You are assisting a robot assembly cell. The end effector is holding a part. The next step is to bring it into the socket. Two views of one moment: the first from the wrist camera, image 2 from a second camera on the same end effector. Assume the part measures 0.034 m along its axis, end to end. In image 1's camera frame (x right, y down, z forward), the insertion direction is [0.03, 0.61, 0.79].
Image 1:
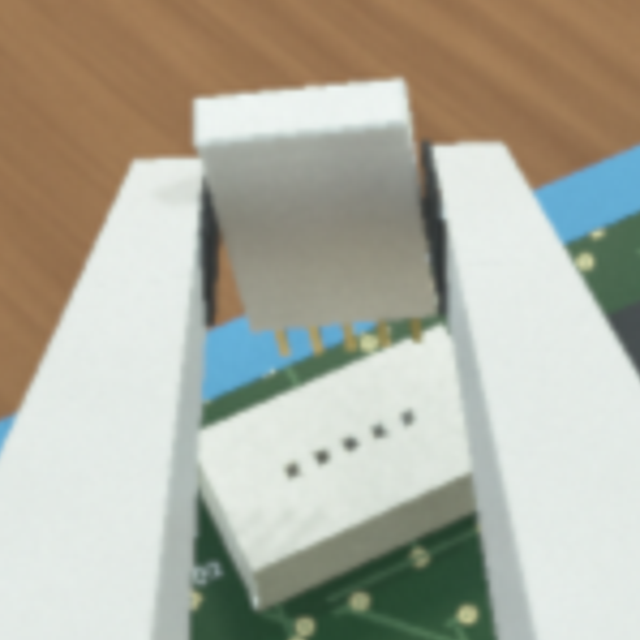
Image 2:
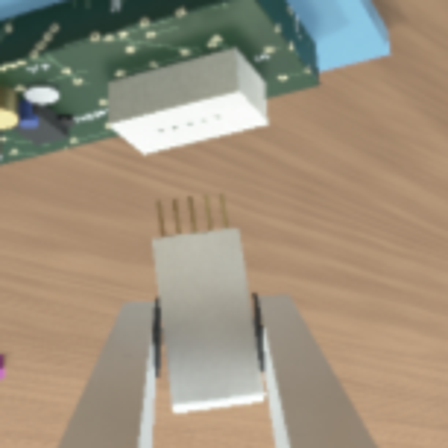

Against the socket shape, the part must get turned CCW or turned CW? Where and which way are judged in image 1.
CCW
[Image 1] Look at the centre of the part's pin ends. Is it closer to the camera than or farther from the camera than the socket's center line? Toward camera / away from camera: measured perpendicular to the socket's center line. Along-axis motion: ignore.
farther
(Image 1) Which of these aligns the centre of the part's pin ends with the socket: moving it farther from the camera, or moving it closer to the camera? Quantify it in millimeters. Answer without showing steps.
closer, 2.2 mm
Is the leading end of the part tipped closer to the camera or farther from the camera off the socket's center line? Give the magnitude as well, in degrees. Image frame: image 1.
farther, 2°
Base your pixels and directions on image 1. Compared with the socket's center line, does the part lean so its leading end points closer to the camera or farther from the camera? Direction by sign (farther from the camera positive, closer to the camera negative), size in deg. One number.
2
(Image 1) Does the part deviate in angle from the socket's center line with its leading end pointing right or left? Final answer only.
right
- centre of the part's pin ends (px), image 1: [351, 345]
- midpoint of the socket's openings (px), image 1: [350, 443]
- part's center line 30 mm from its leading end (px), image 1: [307, 141]
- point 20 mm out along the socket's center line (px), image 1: [343, 319]
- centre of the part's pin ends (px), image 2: [190, 197]
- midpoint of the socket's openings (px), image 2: [189, 124]
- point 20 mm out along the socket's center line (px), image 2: [195, 239]
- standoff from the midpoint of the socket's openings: 12.0 mm
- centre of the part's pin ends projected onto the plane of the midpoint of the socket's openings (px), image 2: [186, 130]
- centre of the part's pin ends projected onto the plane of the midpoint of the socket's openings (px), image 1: [355, 418]
